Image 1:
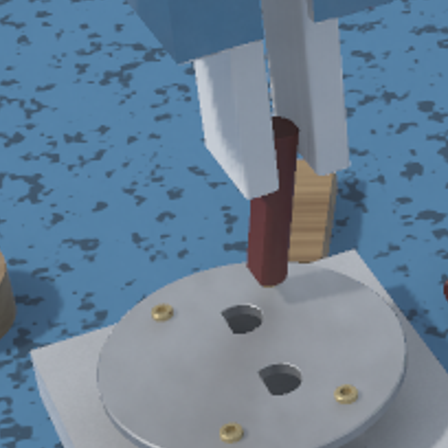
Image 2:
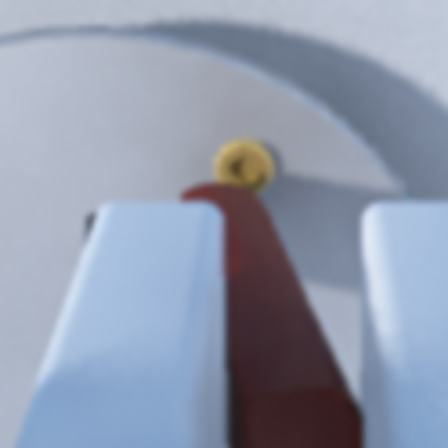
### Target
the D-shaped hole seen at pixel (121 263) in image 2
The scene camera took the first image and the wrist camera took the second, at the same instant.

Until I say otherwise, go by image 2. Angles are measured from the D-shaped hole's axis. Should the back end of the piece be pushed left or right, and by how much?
Left, 9.8°
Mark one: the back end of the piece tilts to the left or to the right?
right
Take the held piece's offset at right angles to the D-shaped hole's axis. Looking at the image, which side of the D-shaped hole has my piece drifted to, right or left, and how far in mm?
Right, 6.9 mm
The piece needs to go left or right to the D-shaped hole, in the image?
Left
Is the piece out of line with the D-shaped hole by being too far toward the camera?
Yes
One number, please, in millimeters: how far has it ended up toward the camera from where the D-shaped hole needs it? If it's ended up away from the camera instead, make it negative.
+6.4 mm
